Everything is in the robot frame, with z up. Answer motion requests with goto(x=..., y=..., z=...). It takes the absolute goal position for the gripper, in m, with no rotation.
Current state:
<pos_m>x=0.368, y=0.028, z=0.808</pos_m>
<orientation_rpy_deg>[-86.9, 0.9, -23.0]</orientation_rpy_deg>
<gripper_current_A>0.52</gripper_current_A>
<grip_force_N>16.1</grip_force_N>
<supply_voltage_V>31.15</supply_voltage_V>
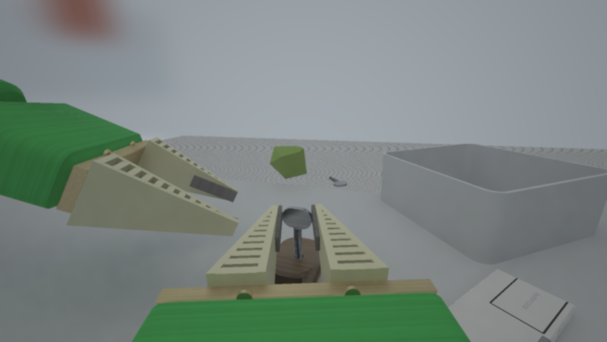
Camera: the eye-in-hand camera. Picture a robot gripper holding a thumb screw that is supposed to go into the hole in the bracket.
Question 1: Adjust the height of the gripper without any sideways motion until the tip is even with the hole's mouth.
goto(x=0.368, y=0.028, z=0.808)
